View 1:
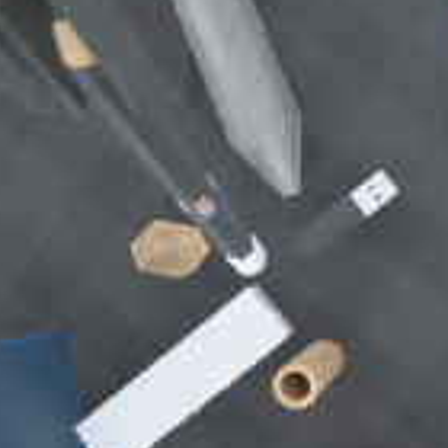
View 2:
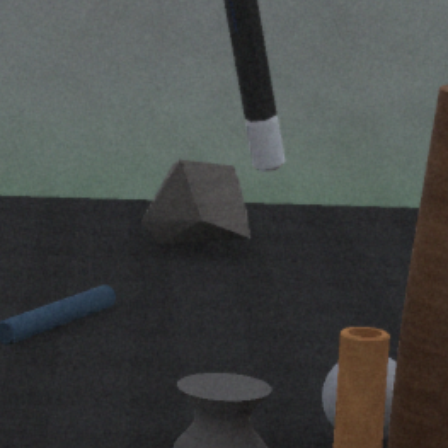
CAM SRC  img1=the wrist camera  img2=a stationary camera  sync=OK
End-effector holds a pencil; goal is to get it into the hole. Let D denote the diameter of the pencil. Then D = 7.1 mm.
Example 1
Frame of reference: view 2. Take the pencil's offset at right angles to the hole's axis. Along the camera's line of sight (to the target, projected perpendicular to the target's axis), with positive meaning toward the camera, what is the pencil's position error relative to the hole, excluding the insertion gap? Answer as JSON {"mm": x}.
{"mm": 24}
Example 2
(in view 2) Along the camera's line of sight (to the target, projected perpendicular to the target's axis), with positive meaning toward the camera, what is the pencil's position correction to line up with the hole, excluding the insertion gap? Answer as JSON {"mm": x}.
{"mm": -24}
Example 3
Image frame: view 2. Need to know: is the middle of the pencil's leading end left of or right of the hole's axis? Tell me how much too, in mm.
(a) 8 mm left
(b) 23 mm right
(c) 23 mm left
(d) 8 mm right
c
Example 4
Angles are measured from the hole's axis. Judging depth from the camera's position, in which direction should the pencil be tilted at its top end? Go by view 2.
Away from the camera's position
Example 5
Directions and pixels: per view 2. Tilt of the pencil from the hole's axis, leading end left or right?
right
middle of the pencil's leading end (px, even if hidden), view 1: (250, 259)
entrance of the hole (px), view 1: (295, 386)
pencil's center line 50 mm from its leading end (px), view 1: (194, 189)
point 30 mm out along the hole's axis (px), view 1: (274, 406)
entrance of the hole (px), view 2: (365, 332)
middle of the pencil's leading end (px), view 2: (269, 167)
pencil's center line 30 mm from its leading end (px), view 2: (247, 36)
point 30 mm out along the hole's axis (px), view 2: (373, 207)
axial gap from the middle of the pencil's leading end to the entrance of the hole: 43 mm
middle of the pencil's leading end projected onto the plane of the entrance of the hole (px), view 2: (260, 354)
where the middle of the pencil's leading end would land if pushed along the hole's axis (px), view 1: (284, 253)
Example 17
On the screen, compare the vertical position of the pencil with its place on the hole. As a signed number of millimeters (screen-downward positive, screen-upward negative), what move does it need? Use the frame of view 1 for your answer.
+34 mm
